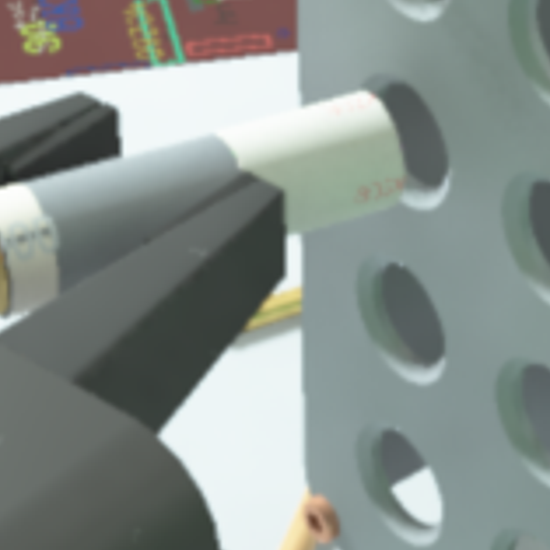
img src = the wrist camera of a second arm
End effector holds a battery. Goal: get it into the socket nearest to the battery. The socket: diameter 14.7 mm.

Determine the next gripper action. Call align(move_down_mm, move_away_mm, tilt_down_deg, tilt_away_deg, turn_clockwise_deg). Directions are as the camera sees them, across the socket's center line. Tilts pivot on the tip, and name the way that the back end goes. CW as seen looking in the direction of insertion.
align(0.4, 4.7, 8, -8, 0)
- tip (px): (378, 149)
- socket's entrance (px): (402, 141)
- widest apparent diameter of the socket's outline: 118 px
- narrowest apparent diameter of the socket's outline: 63 px
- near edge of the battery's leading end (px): (400, 137)
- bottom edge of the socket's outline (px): (426, 195)
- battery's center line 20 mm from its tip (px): (228, 191)
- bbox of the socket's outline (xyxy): [364, 85, 440, 196]
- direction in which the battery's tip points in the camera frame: [0.85, -0.22, 0.49]
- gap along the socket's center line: 0.0065 m
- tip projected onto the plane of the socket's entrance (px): (419, 130)
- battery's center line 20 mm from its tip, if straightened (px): (246, 210)
